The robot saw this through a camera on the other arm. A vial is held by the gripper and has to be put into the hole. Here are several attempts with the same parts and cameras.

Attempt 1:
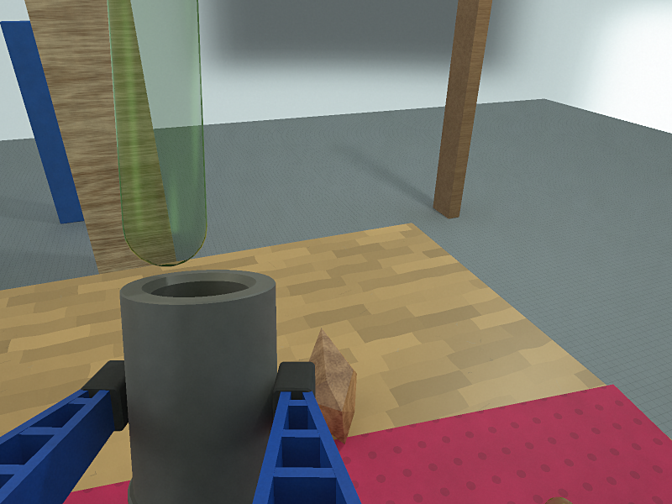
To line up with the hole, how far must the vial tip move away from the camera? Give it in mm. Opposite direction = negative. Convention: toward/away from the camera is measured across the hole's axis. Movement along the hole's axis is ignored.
-7

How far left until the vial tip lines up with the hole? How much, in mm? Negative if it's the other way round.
-8

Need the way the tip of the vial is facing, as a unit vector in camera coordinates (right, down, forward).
[0.00, 0.99, 0.16]

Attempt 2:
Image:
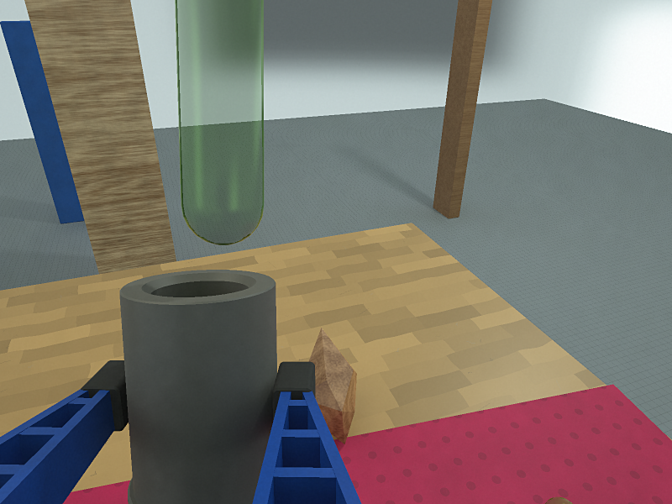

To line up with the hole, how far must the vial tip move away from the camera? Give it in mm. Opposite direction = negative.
-3

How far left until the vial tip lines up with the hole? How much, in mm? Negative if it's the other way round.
6

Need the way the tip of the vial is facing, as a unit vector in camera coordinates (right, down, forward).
[-0.02, 0.99, 0.16]

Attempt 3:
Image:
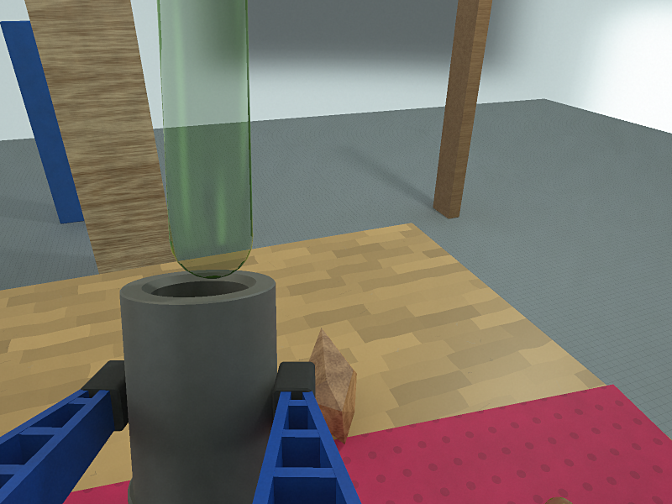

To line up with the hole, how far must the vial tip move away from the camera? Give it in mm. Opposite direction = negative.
-1

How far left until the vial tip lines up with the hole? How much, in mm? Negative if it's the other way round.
3

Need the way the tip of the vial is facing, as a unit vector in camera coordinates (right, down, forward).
[0.00, 0.99, 0.16]

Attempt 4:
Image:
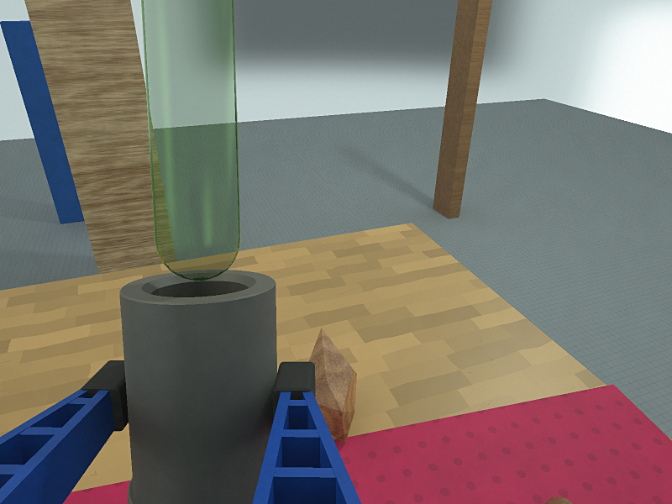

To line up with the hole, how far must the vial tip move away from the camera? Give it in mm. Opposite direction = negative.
0

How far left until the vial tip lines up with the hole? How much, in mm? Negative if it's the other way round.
0

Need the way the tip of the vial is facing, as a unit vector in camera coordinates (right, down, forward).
[0.00, 0.99, 0.16]

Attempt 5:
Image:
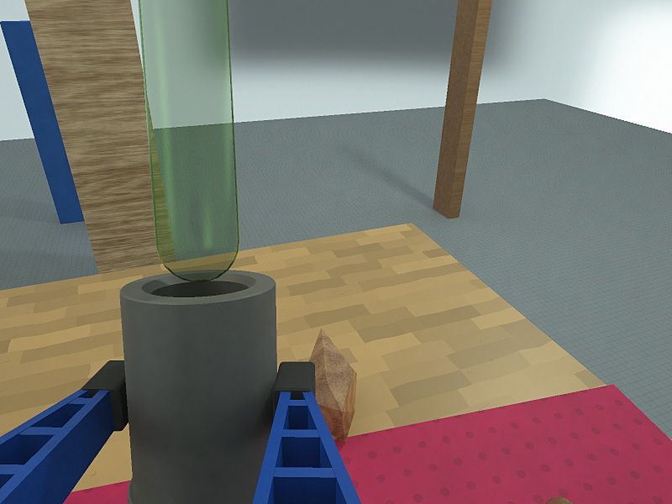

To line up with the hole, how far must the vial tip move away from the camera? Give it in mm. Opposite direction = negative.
-2

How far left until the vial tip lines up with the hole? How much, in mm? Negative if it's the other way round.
0

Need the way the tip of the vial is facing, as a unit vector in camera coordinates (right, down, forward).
[0.02, 0.99, 0.14]

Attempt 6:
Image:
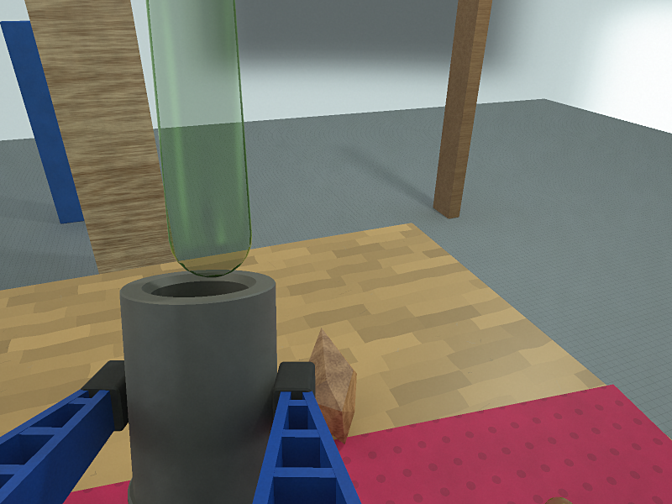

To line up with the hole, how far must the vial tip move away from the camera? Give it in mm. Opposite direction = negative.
-1

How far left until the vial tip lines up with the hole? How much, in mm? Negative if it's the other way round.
4

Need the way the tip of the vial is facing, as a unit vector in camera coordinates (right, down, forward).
[0.05, 0.99, 0.13]

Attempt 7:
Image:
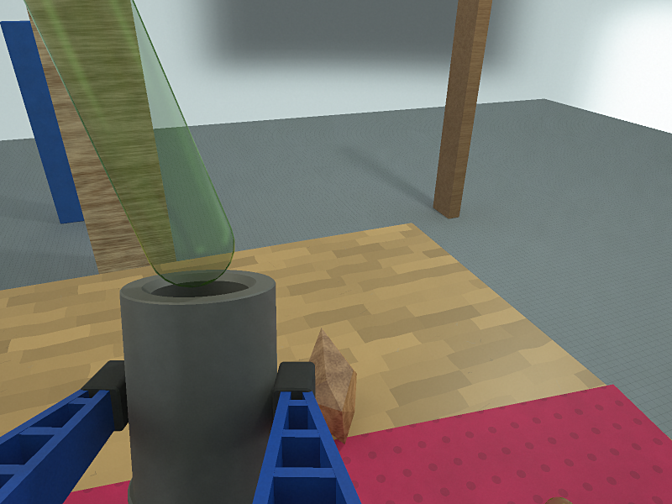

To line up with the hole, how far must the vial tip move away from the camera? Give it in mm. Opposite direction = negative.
6

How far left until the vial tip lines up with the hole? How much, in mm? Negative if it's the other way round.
2

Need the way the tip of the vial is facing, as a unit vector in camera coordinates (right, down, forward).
[0.35, 0.91, 0.22]

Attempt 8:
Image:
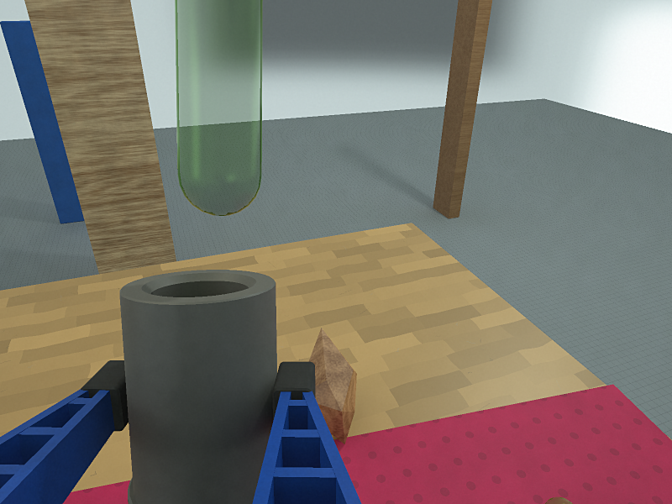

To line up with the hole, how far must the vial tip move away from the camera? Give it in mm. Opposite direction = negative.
-2

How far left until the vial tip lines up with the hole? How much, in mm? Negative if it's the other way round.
6

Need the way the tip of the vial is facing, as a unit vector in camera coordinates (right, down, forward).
[-0.02, 0.99, 0.12]
